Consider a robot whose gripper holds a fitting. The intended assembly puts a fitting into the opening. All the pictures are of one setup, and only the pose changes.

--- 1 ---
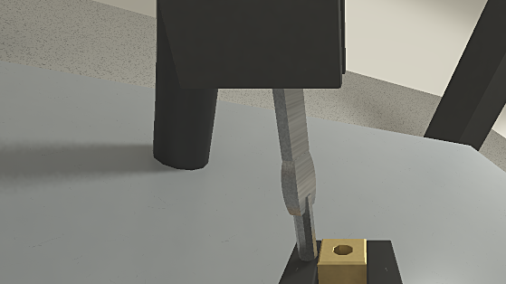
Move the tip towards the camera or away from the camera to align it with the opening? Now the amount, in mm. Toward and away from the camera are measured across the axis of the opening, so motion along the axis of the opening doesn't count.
Away, 2.2 mm
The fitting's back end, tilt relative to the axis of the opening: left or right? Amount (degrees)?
Left, 2 degrees
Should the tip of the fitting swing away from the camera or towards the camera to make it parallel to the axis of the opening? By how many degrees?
Away, 1 degree
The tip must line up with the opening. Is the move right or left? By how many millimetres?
Right, 7.3 mm
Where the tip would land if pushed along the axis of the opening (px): [308, 257]
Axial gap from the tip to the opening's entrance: 0.2 mm

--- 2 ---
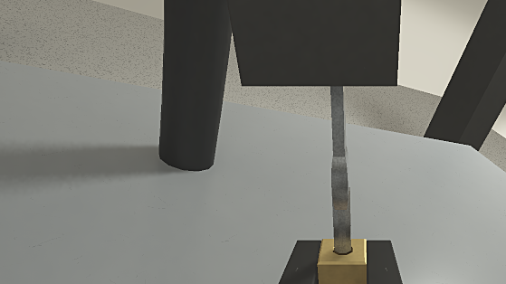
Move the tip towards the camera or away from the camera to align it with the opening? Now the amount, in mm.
0.0 mm
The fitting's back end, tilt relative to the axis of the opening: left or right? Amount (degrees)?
0 degrees
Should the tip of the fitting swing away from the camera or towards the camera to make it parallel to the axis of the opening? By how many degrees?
0 degrees
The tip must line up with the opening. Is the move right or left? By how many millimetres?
0.0 mm
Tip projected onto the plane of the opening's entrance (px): [342, 249]
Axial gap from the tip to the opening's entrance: 0.2 mm

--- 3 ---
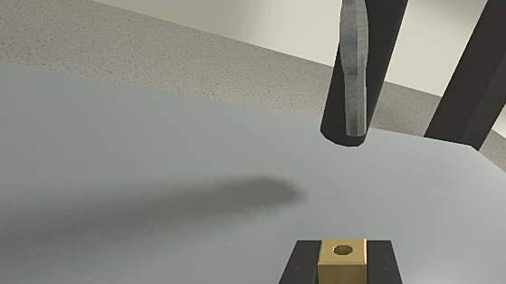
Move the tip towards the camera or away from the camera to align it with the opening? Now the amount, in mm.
Towards, 4.3 mm
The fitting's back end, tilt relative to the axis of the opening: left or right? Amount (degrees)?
0 degrees
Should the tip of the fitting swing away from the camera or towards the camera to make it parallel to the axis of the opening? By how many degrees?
Towards, 1 degree
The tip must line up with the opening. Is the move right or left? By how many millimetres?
Left, 3.1 mm
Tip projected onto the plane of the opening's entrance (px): [356, 239]
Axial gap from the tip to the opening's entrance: 23.4 mm

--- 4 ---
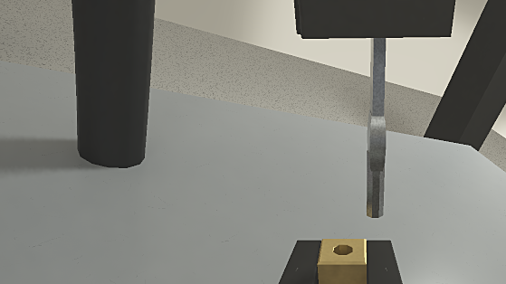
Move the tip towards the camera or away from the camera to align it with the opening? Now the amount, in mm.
Towards, 4.6 mm
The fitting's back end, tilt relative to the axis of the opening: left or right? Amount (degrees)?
0 degrees
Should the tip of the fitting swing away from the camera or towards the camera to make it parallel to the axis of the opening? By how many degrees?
Away, 1 degree
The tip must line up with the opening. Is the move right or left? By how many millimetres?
Left, 6.9 mm
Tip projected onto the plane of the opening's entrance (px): [374, 238]
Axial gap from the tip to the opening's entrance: 6.0 mm

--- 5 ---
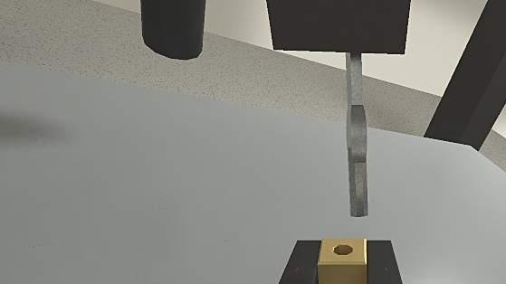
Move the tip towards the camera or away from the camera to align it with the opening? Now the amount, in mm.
Towards, 1.5 mm
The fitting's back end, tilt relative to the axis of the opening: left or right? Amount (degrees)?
Left, 1 degree
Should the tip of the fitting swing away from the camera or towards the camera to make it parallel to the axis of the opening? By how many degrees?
Away, 17 degrees
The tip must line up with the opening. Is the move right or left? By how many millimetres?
Left, 3.5 mm
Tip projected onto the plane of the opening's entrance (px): [359, 245]
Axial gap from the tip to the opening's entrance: 7.3 mm

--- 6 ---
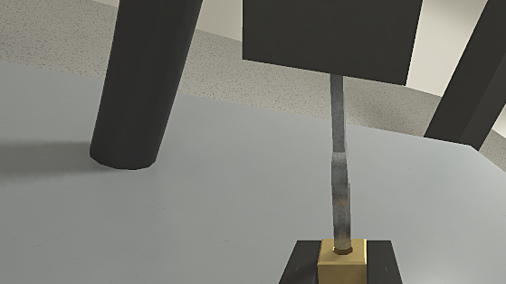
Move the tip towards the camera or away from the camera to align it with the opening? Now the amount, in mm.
Towards, 0.2 mm
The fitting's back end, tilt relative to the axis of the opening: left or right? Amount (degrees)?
0 degrees
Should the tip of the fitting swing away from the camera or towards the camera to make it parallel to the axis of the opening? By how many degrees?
0 degrees
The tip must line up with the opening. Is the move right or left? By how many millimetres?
0.0 mm
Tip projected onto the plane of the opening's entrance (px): [342, 249]
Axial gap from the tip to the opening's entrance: 0.9 mm

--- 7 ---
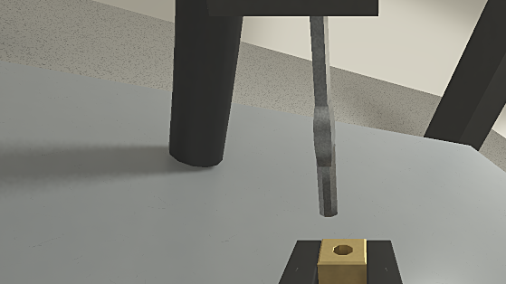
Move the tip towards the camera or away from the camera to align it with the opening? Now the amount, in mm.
0.0 mm
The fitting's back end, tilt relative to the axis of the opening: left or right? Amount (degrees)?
0 degrees
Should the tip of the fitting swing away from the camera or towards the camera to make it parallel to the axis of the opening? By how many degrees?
0 degrees
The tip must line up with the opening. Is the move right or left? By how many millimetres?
Right, 2.6 mm
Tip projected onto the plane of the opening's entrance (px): [330, 250]
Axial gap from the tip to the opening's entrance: 8.8 mm

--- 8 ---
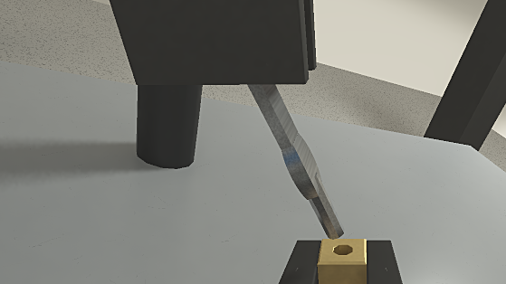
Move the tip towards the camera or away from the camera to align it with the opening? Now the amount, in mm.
Away, 0.2 mm
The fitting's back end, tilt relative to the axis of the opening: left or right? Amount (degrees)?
Left, 21 degrees
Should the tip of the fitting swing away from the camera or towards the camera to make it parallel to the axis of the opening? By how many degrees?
Towards, 3 degrees
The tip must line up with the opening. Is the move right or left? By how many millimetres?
Right, 1.2 mm
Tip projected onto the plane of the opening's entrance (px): [337, 250]
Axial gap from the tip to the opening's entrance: 4.0 mm
